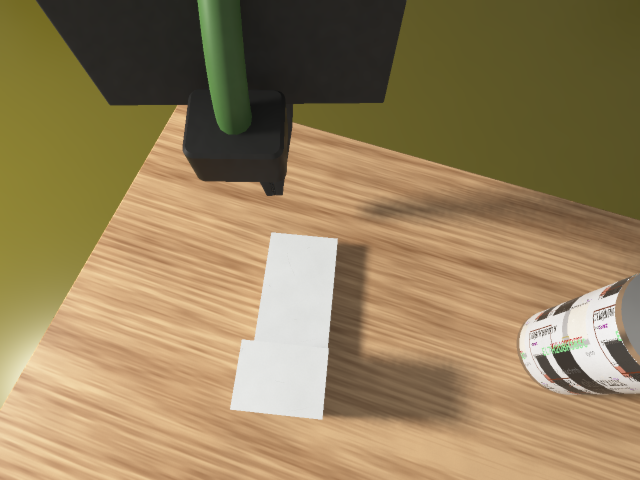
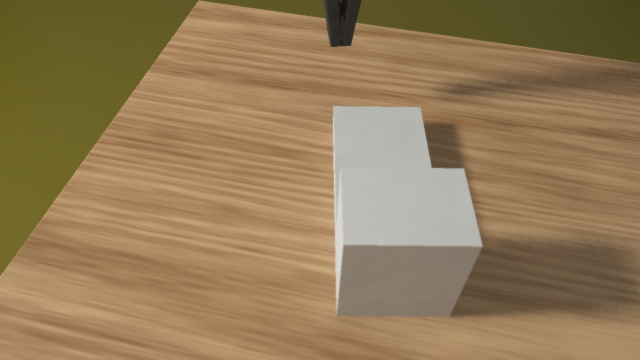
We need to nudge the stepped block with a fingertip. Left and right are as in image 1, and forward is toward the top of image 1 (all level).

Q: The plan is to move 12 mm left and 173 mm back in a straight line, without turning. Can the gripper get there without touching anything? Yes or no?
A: No
